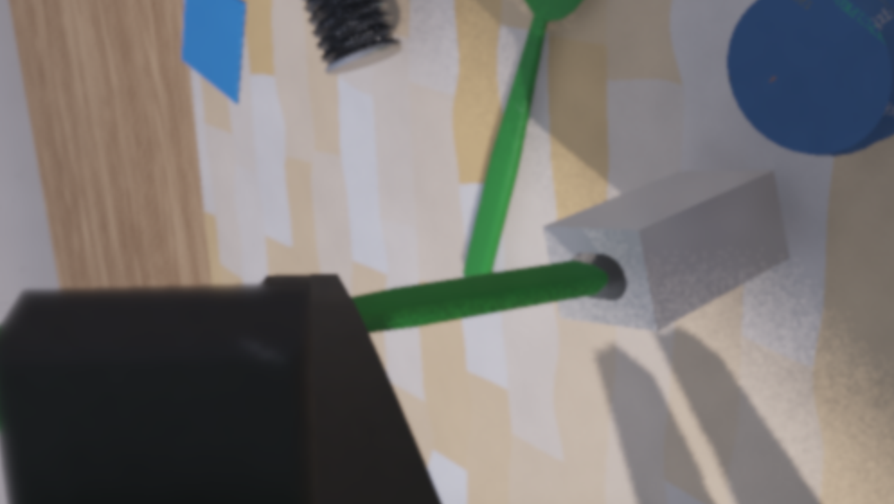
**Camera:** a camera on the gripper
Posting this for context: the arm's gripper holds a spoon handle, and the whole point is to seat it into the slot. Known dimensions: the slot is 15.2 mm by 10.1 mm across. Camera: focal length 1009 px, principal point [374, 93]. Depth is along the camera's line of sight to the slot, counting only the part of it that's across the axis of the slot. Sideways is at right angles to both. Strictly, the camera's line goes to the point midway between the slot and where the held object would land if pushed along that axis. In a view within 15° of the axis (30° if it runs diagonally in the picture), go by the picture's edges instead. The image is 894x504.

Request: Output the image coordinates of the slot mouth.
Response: [597, 276]
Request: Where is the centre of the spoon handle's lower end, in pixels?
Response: [598, 274]
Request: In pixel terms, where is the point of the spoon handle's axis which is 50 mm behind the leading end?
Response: [392, 309]
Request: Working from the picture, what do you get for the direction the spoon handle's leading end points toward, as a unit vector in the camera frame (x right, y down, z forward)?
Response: [0.86, -0.03, 0.51]
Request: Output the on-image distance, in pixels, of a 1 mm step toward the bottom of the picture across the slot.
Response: 4.9
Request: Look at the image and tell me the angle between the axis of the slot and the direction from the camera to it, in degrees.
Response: 45°
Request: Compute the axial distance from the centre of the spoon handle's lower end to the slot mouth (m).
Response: 0.0025 m
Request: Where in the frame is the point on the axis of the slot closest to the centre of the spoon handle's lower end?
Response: [589, 280]
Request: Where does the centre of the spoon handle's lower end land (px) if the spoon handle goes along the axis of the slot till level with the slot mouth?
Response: [605, 271]
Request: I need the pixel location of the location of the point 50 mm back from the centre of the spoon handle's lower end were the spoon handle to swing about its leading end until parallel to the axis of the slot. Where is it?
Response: [417, 359]
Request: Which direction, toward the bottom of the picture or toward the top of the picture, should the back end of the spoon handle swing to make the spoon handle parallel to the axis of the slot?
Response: down
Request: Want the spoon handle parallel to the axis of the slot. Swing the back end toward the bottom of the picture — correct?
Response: yes
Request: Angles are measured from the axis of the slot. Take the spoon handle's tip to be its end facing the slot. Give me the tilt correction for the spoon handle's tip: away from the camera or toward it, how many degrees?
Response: Away from the camera, 3°
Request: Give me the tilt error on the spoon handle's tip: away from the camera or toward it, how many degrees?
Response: Toward the camera, 3°
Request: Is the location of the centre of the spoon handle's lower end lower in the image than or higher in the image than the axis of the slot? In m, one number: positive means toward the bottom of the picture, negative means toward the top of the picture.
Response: -0.0002
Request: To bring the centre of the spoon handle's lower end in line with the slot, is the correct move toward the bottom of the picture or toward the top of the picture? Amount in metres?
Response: down, 0.0002 m
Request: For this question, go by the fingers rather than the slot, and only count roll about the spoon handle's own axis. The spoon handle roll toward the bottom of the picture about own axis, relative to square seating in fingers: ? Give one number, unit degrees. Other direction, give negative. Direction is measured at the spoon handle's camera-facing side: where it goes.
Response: 3
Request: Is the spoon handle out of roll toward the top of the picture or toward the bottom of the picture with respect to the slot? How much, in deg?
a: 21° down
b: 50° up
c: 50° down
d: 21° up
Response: a
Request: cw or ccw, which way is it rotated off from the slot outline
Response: cw
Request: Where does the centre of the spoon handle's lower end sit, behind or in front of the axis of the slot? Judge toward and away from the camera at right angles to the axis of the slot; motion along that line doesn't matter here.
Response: in front
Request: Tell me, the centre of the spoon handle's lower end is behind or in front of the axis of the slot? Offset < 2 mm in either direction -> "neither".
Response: in front
